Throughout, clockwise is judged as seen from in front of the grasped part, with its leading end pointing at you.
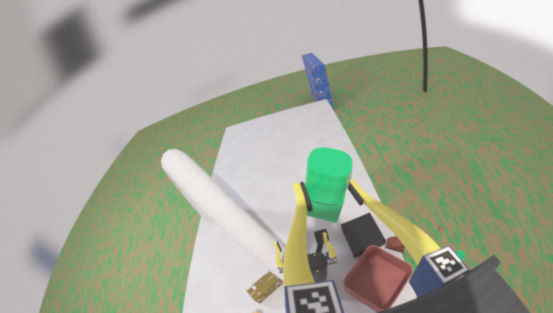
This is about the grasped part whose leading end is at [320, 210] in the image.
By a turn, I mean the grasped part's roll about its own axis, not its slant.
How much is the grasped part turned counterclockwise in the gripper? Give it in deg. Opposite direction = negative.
25
